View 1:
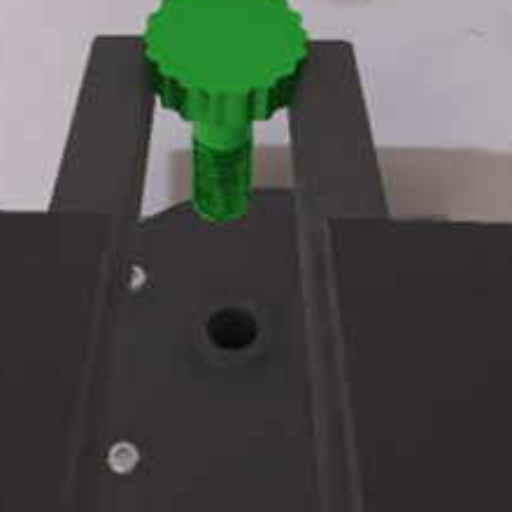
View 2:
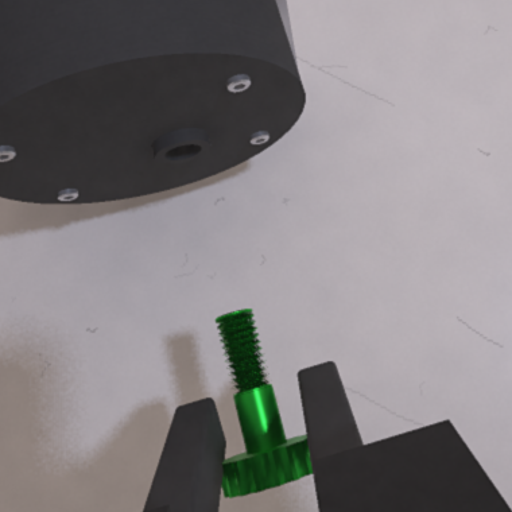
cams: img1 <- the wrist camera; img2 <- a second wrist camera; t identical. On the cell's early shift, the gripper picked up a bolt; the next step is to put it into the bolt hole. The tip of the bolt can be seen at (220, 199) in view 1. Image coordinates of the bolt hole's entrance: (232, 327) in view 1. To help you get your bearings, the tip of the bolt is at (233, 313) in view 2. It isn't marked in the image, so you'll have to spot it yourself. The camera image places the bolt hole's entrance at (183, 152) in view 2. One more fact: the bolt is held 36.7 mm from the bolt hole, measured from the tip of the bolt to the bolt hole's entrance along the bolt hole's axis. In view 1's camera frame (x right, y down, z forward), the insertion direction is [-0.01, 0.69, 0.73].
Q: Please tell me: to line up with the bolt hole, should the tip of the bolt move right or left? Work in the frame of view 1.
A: right

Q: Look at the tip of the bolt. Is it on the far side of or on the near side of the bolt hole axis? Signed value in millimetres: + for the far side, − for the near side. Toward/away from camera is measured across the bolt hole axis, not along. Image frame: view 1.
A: -3

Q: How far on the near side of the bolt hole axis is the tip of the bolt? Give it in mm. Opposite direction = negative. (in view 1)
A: 3
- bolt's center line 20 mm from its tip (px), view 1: (223, 98)
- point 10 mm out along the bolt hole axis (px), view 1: (234, 292)
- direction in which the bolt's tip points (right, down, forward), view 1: [-0.01, 0.69, 0.73]
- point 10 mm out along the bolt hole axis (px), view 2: (193, 194)
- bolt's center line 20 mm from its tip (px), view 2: (259, 419)
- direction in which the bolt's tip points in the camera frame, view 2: [-0.27, -0.91, 0.32]
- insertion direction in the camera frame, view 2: [-0.27, -0.91, 0.32]
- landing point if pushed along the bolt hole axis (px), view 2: (191, 144)
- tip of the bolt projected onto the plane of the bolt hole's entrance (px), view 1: (216, 343)

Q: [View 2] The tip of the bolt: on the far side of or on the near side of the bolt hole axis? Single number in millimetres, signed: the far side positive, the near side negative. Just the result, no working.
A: -3

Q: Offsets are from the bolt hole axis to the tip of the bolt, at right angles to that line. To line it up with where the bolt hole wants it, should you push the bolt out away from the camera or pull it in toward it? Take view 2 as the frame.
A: Push out
